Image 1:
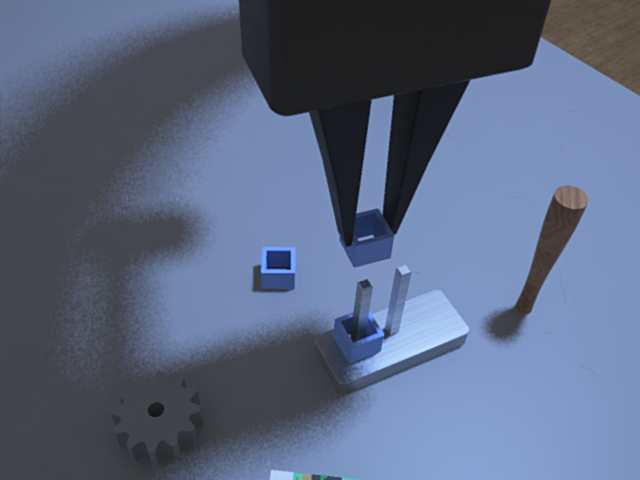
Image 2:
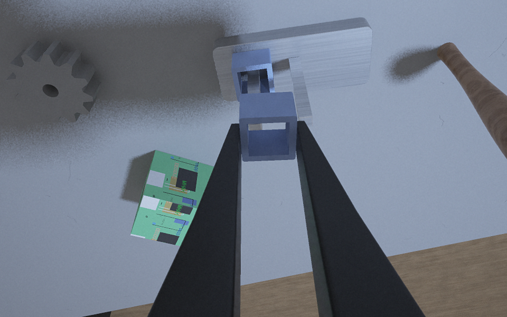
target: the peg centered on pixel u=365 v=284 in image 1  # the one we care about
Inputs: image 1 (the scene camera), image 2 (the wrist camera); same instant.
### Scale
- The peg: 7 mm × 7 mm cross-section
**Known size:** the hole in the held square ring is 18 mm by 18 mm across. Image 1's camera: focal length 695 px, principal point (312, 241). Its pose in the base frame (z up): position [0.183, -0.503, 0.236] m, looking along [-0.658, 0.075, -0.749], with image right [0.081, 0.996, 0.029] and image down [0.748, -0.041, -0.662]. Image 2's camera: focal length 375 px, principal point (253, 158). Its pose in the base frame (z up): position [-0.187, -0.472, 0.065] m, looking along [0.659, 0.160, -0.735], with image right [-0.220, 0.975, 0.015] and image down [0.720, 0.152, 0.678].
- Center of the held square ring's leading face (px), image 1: (364, 248)
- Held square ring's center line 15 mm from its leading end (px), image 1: (366, 231)
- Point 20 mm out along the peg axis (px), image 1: (368, 262)
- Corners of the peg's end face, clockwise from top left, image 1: (358, 282), (367, 279), (371, 285), (363, 289)
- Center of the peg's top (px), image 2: (255, 128)
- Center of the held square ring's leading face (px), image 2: (266, 114)
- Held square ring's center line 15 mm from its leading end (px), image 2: (268, 134)
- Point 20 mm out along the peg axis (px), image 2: (256, 154)
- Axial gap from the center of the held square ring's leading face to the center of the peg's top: 11.2 mm
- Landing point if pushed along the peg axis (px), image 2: (265, 101)
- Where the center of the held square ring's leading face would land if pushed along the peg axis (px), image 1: (363, 260)
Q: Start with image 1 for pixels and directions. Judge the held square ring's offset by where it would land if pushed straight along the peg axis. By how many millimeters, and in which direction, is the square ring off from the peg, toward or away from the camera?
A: 17.8 mm away from the camera
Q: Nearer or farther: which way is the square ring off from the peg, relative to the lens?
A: Farther
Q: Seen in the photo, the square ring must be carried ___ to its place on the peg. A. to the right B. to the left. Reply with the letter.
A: A
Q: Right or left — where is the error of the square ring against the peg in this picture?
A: Left
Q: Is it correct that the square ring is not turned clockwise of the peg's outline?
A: No
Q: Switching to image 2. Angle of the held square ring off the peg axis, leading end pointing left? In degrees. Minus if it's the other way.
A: 0
